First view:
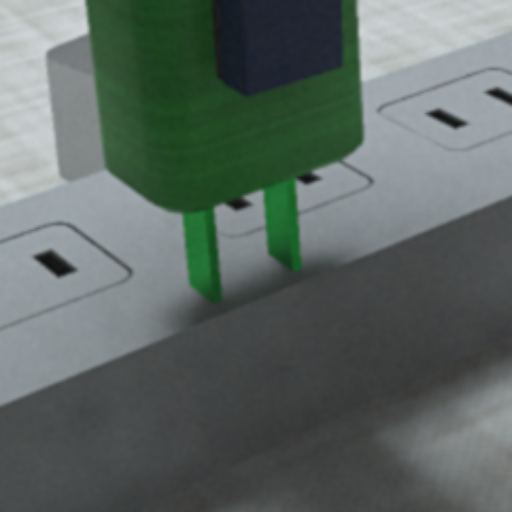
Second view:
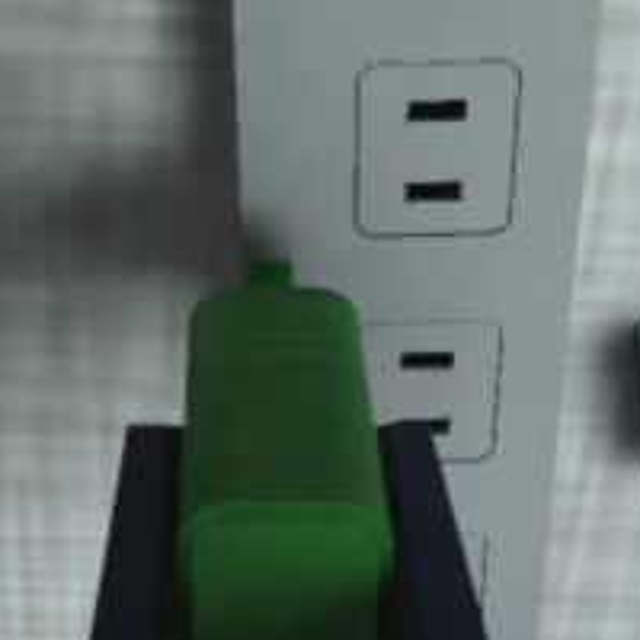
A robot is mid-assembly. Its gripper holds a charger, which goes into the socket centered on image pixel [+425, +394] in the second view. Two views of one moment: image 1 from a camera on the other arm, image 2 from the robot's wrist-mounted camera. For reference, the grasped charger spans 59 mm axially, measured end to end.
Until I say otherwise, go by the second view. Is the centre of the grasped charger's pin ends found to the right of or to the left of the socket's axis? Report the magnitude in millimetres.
21.1 mm left
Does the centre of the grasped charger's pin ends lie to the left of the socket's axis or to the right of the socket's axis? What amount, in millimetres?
21.1 mm left
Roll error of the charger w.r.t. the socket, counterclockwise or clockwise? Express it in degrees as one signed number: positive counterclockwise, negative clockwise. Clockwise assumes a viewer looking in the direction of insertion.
-1.5
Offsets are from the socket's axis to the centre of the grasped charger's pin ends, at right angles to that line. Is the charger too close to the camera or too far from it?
Too close
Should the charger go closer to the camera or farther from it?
Farther
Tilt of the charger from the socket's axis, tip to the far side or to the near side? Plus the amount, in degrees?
0.7° to the far side
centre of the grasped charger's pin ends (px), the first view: (246, 278)
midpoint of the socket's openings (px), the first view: (265, 185)
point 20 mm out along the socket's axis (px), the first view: (257, 65)
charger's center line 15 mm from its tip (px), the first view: (237, 181)
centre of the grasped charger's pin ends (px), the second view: (269, 301)
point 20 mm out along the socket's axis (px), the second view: (445, 489)
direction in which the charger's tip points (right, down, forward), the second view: [0.00, -0.44, 0.90]
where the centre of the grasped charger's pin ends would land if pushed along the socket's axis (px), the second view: (269, 295)
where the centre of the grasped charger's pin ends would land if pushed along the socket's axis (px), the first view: (246, 287)
